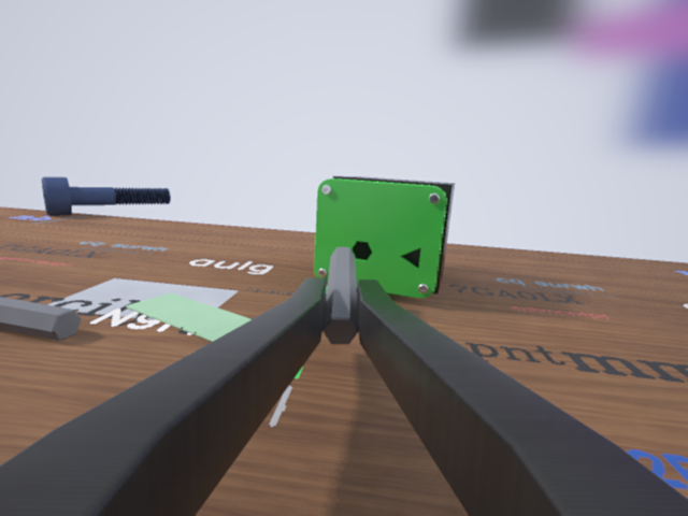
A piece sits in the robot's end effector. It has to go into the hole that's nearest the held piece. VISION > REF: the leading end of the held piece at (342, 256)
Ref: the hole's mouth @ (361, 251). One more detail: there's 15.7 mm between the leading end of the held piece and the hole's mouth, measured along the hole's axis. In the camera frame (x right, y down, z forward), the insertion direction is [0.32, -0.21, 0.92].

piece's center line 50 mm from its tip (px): (341, 311)
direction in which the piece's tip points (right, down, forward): [0.01, -0.37, 0.93]
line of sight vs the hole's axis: 19°
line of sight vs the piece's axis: 21°
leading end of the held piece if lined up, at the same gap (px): (352, 257)
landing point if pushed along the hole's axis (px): (352, 250)
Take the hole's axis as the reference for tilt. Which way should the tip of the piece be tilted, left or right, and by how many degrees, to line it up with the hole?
Right, 18 degrees
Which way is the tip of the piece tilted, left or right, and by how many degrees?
Left, 18 degrees
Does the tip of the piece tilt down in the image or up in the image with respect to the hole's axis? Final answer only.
up
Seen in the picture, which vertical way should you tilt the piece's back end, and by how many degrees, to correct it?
Up, 9°
